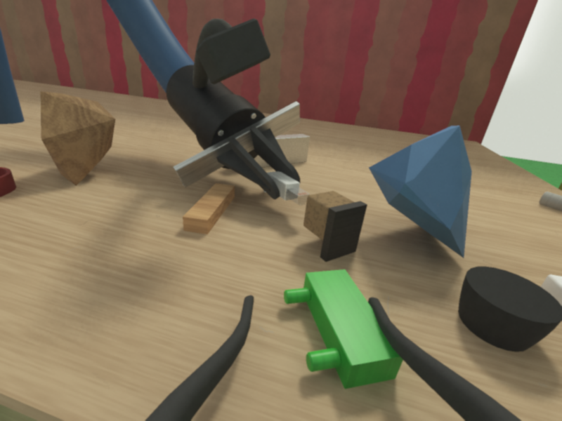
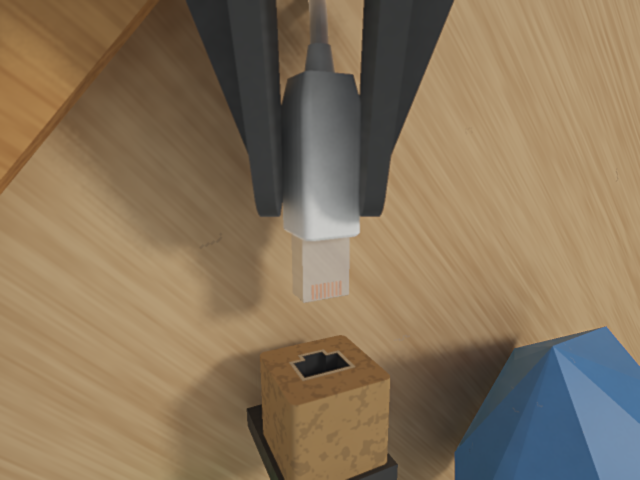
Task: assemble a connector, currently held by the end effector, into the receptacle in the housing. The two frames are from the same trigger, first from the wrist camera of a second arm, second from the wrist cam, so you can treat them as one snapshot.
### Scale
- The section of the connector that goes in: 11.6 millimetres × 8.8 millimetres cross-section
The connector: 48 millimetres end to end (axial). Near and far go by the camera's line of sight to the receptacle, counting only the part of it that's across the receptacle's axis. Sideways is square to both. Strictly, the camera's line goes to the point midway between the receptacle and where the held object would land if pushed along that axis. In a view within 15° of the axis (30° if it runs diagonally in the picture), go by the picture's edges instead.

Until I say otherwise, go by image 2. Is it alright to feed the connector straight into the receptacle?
Yes. It's lined up and straight, so slide it straight in.
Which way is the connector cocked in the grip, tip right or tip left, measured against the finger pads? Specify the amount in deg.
0 deg
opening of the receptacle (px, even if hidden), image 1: [319, 208]
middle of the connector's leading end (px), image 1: [303, 198]
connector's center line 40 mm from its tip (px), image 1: [276, 181]
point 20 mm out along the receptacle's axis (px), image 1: [302, 198]
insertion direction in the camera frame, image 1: [0.54, 0.41, -0.74]
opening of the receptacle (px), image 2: [321, 364]
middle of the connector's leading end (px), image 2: [320, 294]
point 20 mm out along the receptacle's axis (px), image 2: [321, 288]
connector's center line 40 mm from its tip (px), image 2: [319, 118]
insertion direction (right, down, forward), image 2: [0.01, 0.97, 0.23]
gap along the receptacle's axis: 18.4 mm
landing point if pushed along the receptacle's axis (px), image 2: [321, 365]
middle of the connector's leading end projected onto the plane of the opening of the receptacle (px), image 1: [318, 208]
